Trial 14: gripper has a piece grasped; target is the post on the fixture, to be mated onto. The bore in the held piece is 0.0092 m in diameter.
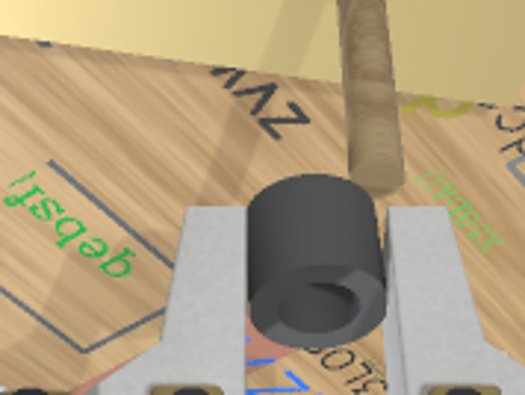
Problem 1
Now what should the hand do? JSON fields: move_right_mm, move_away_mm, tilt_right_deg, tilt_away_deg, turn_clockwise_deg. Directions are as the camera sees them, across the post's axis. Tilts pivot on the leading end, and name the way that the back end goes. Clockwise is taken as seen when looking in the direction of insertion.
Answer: {"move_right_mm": 8.1, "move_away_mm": -0.6, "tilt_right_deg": -3, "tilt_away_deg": -5, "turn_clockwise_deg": 0}
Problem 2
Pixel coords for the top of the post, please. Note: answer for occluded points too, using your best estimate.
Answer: (377, 179)
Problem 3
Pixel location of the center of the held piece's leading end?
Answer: (309, 216)
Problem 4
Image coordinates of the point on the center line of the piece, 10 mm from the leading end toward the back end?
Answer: (316, 284)
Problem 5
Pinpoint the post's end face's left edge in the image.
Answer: (349, 181)
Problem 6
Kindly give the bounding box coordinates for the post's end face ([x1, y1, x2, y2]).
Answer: [349, 158, 405, 199]
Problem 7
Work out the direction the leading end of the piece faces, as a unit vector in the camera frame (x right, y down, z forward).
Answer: [-0.05, -0.75, 0.66]
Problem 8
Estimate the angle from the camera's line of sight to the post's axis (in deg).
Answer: 43.3
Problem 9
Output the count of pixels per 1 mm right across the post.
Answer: 8.6
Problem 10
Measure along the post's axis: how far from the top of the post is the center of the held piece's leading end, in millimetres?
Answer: 4.9 mm
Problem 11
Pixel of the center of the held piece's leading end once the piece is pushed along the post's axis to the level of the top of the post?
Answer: (308, 187)
